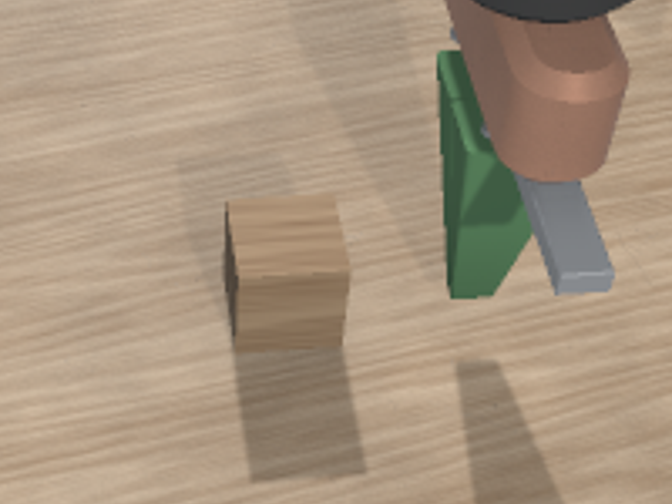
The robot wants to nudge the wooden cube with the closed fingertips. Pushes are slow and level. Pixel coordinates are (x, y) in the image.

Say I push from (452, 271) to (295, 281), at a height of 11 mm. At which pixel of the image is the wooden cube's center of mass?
(284, 273)

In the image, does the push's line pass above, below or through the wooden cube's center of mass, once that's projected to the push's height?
Through it

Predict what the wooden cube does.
It slides along with almost no turn.
